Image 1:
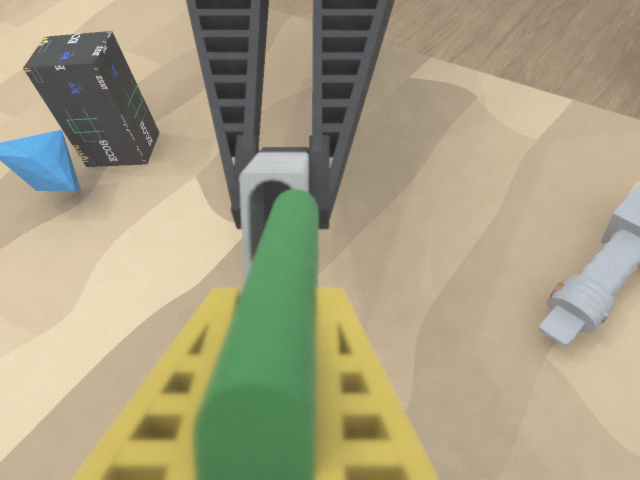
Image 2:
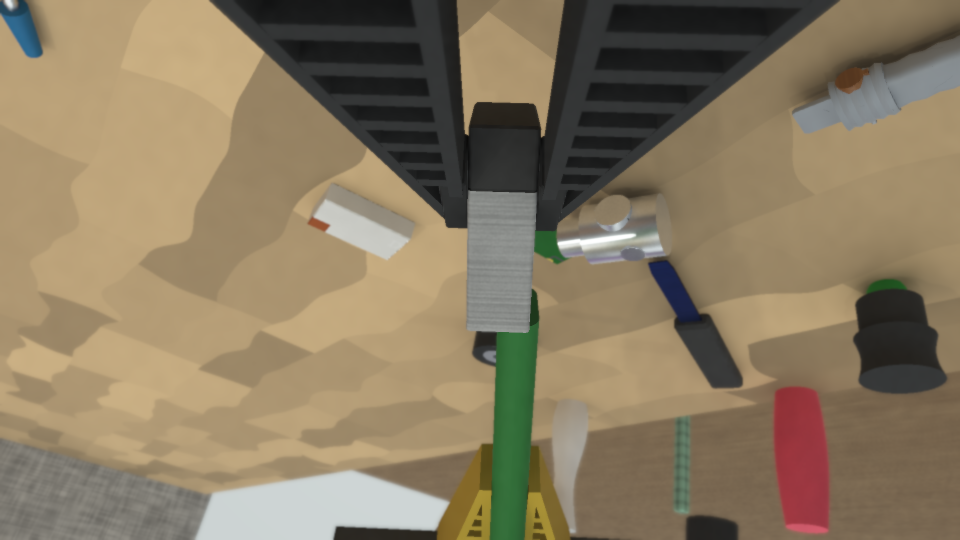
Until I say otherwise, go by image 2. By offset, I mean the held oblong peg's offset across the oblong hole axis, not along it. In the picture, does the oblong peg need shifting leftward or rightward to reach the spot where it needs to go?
It needs shifting leftward.

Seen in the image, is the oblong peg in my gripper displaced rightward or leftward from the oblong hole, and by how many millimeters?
Rightward, 5.4 mm

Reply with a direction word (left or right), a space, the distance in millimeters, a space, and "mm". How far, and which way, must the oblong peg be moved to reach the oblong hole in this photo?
left 5.4 mm

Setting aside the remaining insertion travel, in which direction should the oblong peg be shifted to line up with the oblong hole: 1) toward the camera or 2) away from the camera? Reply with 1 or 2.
1
